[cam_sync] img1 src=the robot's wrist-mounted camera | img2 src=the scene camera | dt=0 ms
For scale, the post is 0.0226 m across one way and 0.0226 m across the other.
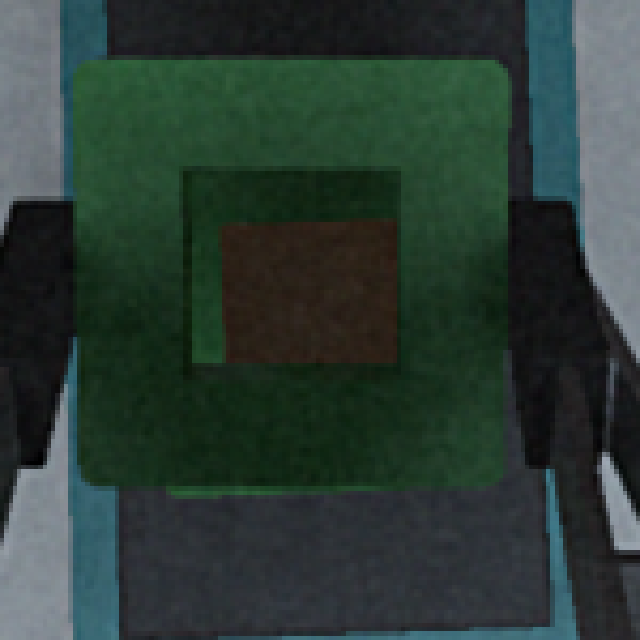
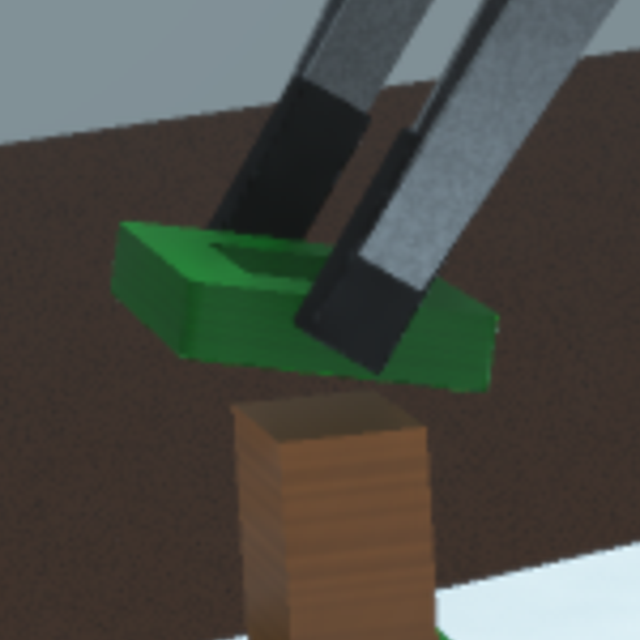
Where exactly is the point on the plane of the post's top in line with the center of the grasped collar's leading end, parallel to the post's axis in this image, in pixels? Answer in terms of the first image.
[297, 269]
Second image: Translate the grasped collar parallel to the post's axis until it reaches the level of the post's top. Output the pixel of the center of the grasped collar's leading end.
[296, 423]
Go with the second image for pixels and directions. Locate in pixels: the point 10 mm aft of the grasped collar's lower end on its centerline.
[300, 273]
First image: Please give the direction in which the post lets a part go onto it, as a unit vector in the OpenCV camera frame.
[0.01, 0.09, 1.00]
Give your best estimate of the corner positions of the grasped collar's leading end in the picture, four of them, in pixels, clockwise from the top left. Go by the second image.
[106, 290], [390, 322], [492, 394], [180, 359]
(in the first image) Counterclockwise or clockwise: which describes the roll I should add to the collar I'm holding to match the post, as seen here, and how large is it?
Counterclockwise, 2°.
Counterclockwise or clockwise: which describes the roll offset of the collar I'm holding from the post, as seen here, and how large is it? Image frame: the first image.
Clockwise, 2°.
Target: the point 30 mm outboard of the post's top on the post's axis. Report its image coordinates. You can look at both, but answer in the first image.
[311, 305]
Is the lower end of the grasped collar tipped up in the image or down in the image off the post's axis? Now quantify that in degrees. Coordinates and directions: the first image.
11 degrees up
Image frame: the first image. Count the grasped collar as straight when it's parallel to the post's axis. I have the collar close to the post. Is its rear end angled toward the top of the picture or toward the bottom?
Bottom
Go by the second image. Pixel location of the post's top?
[327, 415]
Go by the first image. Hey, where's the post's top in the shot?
[317, 316]
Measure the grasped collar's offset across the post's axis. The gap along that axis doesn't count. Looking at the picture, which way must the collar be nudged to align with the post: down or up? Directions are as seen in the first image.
Down
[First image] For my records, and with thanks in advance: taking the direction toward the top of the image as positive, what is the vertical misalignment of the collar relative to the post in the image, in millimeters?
+6 mm
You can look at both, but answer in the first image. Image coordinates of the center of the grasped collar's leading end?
[293, 262]
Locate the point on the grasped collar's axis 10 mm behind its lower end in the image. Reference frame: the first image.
[291, 274]
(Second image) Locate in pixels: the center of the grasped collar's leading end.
[291, 340]
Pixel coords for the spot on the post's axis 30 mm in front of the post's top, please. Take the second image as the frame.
[315, 218]
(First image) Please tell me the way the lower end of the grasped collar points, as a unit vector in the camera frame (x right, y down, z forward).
[0.00, -0.11, 0.99]
